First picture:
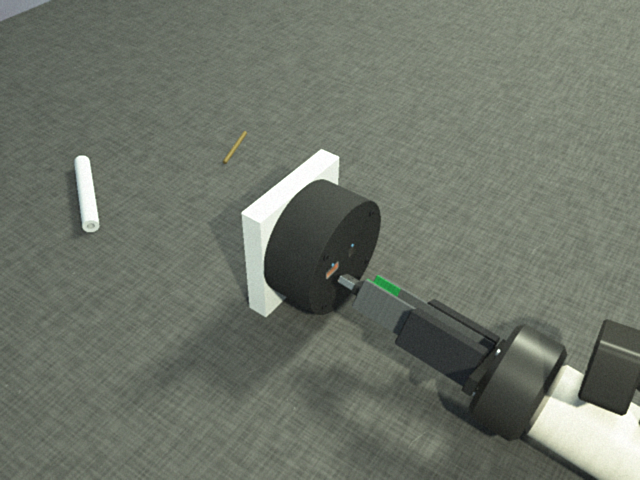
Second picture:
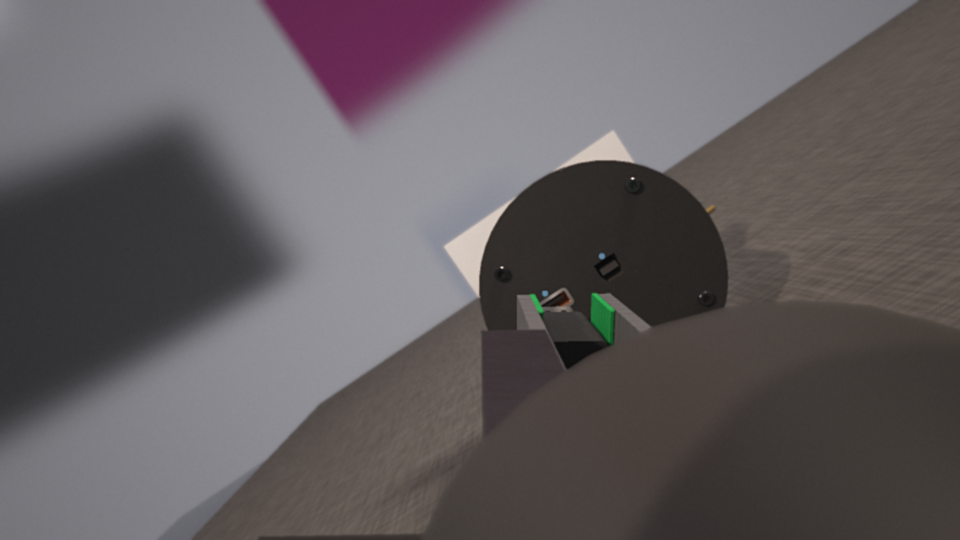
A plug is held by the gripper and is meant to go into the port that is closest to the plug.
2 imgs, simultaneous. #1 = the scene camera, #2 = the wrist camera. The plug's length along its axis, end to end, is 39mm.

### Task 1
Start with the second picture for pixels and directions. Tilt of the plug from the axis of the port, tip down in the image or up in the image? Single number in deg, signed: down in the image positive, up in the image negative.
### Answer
-4.2
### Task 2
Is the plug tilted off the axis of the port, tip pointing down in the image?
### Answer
No
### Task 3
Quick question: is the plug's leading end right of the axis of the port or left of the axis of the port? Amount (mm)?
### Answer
Left, 1.3 mm
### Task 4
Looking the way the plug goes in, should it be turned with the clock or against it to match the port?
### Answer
Against it
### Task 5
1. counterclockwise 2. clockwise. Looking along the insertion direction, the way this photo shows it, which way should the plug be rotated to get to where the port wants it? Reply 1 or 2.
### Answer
1
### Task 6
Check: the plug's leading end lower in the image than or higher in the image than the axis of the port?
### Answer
Lower
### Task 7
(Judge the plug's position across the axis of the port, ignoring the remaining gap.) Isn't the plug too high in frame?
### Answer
No
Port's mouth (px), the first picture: [332, 270]
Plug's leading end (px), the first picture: [342, 277]
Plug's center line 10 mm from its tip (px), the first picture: [354, 285]
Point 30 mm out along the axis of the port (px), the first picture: [369, 289]
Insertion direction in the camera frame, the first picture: [-0.81, -0.41, 0.42]
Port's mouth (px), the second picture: [553, 305]
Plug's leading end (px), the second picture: [552, 313]
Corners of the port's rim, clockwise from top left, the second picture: [535, 309], [563, 290], [571, 301], [542, 320]
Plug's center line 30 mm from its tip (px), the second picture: [570, 342]
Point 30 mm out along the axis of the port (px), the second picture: [565, 324]
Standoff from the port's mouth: 9.4 mm
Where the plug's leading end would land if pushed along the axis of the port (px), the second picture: [549, 307]
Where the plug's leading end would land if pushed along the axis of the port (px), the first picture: [331, 271]
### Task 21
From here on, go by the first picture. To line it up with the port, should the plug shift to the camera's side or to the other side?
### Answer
the other side
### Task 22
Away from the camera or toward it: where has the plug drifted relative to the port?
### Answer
Toward it
